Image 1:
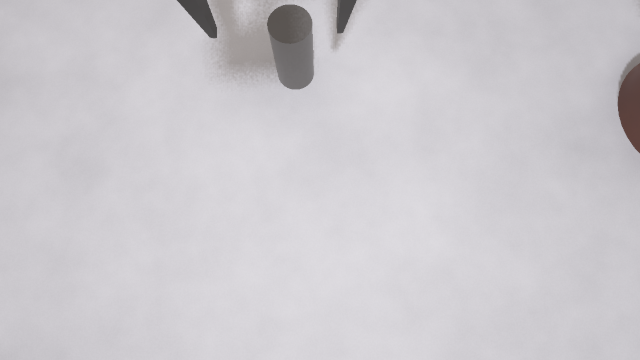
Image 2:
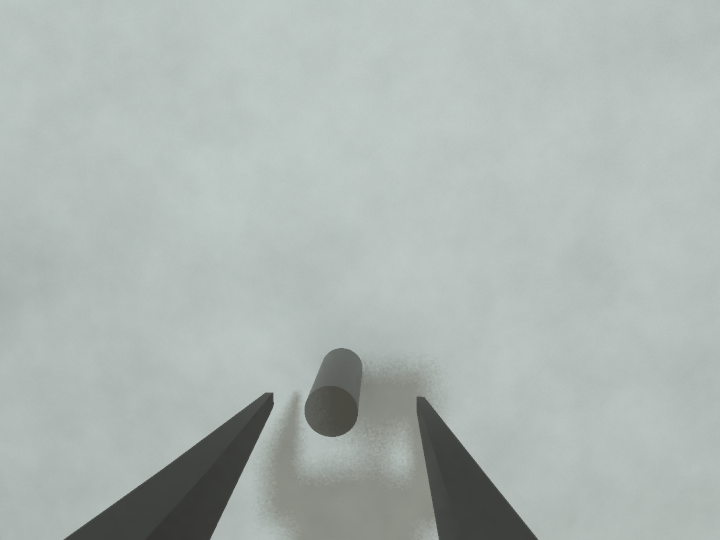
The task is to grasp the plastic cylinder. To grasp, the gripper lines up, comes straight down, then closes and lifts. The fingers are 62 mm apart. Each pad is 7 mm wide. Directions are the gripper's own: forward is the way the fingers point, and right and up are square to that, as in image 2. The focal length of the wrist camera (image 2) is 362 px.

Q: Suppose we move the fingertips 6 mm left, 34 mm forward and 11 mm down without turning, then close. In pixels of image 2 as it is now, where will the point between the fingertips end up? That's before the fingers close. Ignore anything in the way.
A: [337, 390]

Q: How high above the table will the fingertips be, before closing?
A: 22 mm

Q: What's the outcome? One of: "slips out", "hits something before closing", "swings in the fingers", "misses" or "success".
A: success

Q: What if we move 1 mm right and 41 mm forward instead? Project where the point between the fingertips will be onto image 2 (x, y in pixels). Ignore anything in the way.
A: [353, 364]

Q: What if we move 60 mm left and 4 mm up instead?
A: [209, 387]

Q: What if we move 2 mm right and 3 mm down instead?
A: [347, 408]

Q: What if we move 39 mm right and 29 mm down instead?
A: [432, 466]

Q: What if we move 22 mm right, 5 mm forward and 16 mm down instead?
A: [394, 430]

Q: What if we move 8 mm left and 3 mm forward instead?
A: [326, 397]

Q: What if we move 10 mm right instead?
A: [368, 401]
